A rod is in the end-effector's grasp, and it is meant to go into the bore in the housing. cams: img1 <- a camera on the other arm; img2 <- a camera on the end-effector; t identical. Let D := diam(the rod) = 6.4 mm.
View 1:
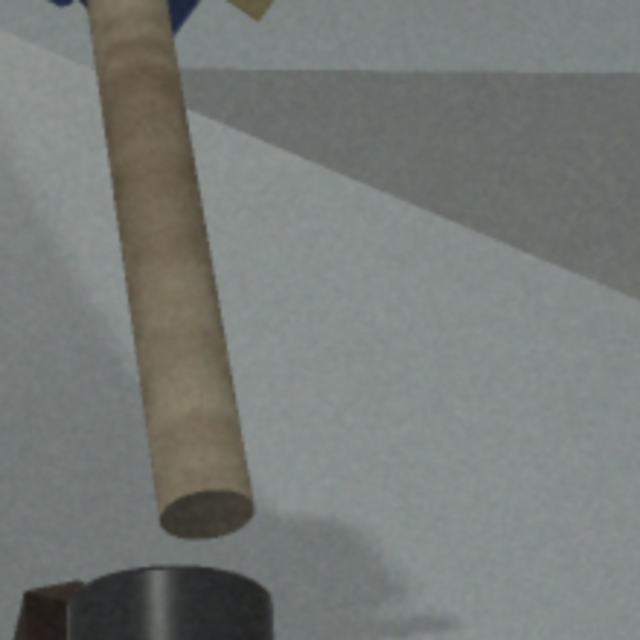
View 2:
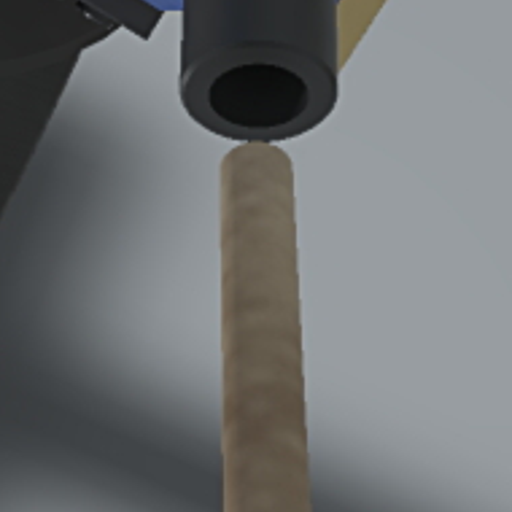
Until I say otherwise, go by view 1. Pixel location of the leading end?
(207, 515)
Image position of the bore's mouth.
(169, 598)
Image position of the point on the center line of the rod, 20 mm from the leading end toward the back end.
(170, 279)
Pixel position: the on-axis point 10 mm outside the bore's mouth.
(166, 462)
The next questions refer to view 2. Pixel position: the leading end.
(256, 169)
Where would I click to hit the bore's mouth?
(258, 96)
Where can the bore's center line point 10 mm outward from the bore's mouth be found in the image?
(257, 192)
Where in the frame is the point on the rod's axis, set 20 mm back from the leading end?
(261, 343)
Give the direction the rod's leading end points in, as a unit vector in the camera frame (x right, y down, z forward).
[-0.01, -0.79, 0.61]
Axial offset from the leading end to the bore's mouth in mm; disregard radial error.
4.8 mm
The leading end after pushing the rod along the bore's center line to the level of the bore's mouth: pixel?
(256, 125)
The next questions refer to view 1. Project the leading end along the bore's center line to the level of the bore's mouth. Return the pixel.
(209, 582)
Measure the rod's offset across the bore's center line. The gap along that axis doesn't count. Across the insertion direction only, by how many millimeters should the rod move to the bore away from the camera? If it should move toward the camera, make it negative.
+2.9 mm
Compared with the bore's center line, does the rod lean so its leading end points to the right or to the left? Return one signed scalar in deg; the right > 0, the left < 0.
6
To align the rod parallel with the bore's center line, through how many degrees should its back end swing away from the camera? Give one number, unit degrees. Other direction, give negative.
-9
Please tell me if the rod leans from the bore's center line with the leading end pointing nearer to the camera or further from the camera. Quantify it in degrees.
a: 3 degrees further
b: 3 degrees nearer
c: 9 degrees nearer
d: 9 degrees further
c
